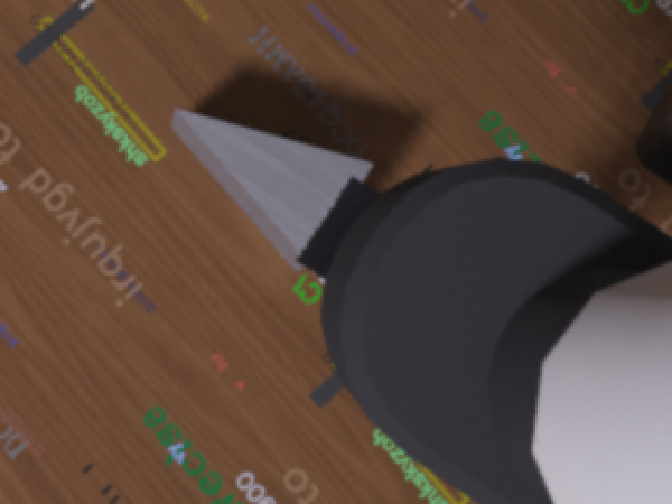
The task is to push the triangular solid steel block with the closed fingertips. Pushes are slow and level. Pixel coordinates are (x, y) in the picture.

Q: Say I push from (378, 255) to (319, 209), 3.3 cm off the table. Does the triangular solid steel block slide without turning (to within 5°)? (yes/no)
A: yes
